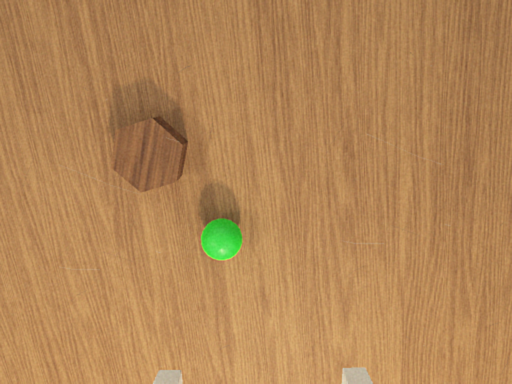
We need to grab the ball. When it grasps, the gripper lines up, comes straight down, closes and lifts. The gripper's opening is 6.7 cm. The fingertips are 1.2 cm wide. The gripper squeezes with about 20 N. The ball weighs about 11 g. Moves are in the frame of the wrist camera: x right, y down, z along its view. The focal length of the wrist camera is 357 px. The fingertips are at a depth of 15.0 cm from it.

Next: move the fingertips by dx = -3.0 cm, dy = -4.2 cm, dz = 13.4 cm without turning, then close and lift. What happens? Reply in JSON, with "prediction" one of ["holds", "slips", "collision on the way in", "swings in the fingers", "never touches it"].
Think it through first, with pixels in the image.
Open fingertips: (179, 239) and (263, 237)
Their height above the table: 1.5 cm
Way in: clear.
The fingers overlap it by 1.8 cm from their tips.
Width at the pads: 3.1 cm
Once gripped, the pads press on it head-on.
Weight: about 11 g
Center of mass: (221, 239), 0.0 cm horizontally from the middle of where it's gripped
The pads can hold that.
Answer: {"prediction": "holds"}
